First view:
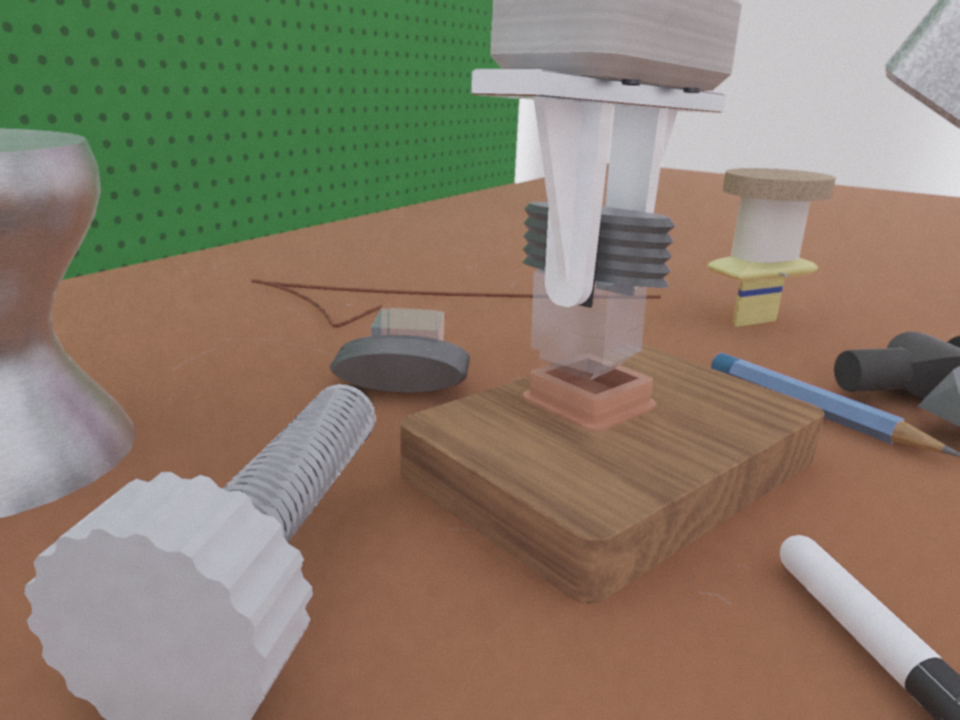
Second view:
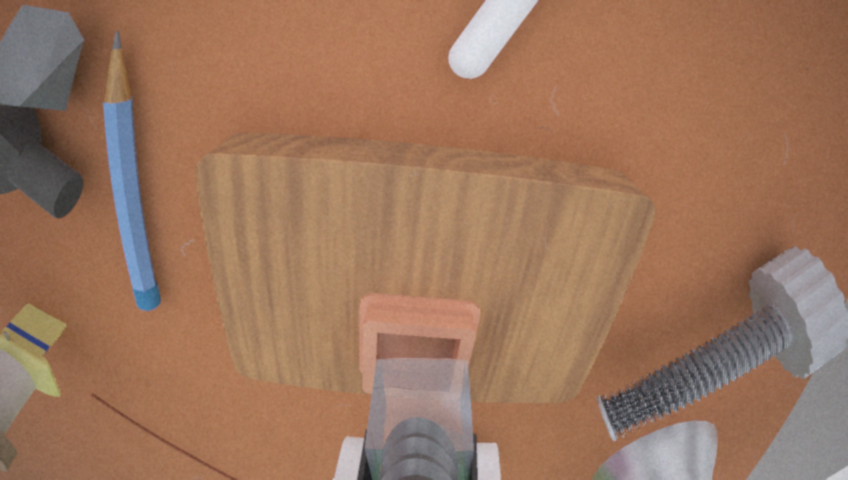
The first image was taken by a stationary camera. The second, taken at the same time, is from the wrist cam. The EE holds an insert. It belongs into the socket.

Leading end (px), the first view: (584,370)
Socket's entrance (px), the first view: (591,375)
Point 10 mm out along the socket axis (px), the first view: (594,347)
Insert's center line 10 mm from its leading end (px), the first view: (586,342)
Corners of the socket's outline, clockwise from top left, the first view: (543,372), (588,357), (639,378), (595,394)
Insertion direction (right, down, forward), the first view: [-0.04, 0.93, 0.37]
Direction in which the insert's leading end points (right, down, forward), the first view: [-0.01, 0.95, 0.33]
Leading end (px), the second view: (423,372)
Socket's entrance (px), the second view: (415,364)
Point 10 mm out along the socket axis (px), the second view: (414,391)
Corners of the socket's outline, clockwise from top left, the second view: (377,332), (461,339), (449,391), (375,386)
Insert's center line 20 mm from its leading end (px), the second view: (421,432)
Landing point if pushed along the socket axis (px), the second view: (423,368)
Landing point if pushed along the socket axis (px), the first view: (584,375)
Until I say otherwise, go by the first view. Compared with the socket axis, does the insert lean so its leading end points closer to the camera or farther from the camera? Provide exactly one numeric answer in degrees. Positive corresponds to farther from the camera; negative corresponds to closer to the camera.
-2
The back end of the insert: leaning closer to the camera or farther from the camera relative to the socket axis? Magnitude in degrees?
2° farther
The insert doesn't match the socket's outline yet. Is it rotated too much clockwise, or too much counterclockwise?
It's rotated too much counterclockwise.
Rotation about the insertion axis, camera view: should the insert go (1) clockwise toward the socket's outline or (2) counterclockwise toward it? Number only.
1
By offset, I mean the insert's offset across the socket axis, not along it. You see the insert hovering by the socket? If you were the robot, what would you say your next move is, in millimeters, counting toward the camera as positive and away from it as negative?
-1.1 mm
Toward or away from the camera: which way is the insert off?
Toward the camera
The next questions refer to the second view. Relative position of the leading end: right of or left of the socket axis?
Right
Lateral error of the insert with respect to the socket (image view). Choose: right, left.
Right
